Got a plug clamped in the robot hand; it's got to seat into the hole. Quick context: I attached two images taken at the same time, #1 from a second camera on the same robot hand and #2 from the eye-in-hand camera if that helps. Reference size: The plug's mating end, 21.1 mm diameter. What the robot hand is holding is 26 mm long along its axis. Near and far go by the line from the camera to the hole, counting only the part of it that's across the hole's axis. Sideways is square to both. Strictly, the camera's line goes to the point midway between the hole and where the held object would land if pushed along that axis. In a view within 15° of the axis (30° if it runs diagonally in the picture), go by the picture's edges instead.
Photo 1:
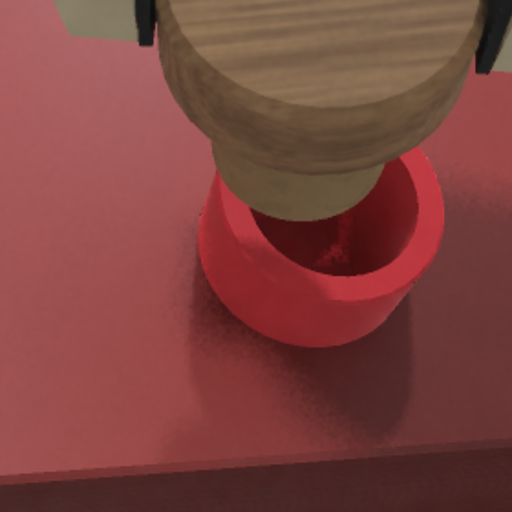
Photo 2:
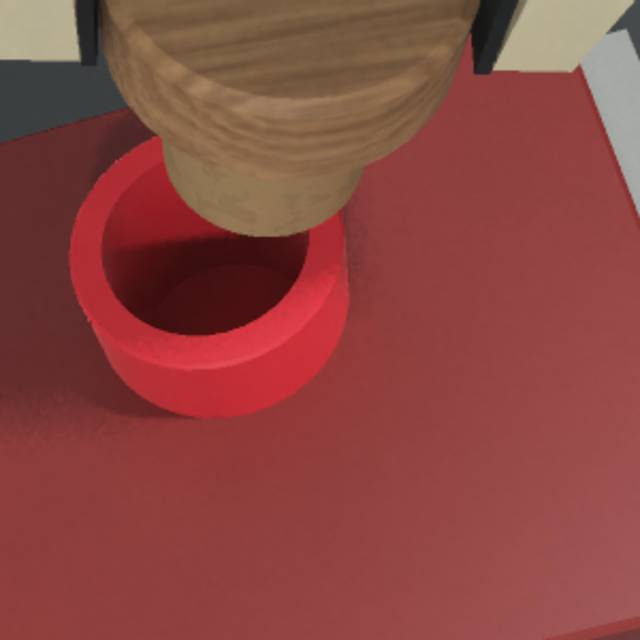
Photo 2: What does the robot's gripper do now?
Tilt the plug's top 10.2° to the left, pivoting on its lower end. Shift the plug 8 mm to the left and 1 mm toward the viewer. Then guide it straight in.
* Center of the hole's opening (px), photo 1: x=333, y=195
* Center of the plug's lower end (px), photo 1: x=299, y=144
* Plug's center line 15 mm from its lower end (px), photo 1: x=311, y=54
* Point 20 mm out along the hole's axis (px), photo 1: x=388, y=96
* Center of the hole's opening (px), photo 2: x=204, y=240
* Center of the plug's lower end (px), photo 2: x=264, y=148
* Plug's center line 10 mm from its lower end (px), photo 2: x=273, y=80
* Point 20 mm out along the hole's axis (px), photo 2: x=172, y=125
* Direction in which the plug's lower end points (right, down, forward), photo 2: [-0.02, 0.32, 0.95]
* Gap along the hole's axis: 12 mm
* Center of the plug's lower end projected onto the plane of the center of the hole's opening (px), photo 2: x=275, y=215
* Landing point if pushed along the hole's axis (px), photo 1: x=273, y=200
